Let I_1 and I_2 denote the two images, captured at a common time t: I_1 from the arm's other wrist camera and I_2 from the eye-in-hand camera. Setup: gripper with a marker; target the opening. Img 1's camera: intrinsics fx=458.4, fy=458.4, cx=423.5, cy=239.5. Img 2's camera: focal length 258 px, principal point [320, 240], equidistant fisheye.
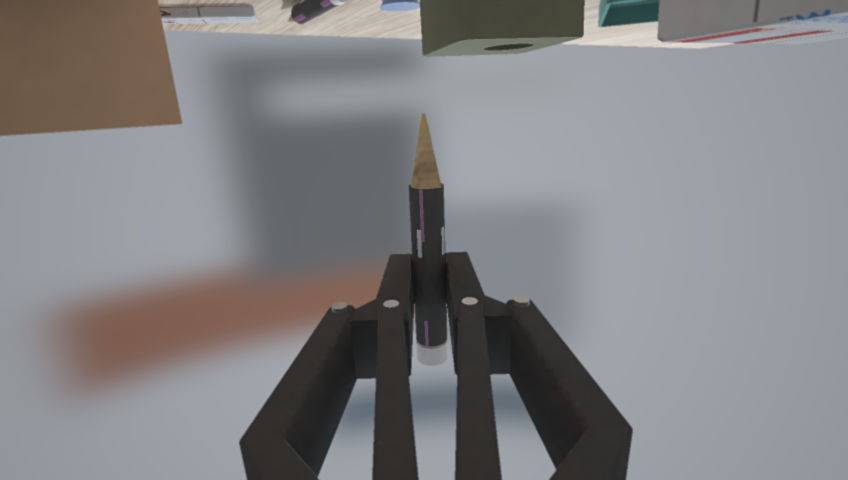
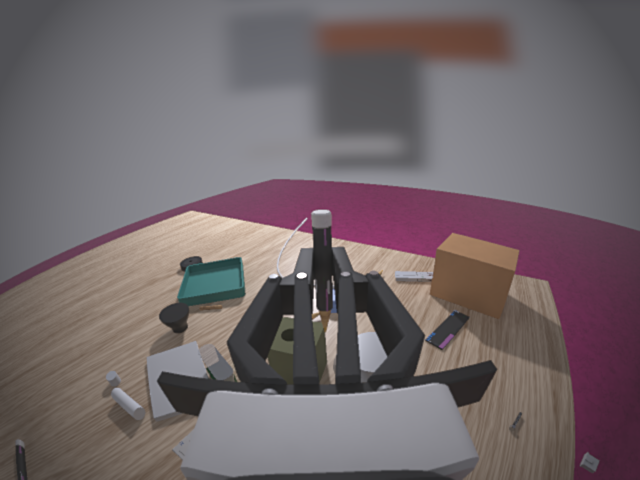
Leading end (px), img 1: [423, 113]
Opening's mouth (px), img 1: [508, 47]
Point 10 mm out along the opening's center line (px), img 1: [508, 75]
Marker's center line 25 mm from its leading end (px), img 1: [426, 184]
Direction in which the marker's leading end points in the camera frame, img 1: [-0.04, -0.94, -0.33]
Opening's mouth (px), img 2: [290, 334]
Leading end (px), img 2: [325, 332]
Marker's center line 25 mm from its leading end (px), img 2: [324, 307]
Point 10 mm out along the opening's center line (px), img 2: [289, 327]
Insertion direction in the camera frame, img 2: [0.06, 0.92, 0.38]
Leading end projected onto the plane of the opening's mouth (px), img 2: [326, 350]
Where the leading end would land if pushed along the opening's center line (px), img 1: [419, 45]

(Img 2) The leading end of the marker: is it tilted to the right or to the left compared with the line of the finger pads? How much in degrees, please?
0°

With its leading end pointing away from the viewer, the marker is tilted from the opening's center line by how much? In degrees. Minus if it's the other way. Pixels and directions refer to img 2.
-3

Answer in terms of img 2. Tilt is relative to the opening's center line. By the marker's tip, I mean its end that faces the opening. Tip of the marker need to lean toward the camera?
No

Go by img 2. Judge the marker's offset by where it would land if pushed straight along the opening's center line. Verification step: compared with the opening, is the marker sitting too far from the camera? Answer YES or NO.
NO

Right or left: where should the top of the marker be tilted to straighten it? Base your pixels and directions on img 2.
left

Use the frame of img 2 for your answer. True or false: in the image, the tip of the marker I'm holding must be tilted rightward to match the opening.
True

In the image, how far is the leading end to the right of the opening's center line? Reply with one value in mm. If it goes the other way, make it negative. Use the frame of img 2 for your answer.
+31
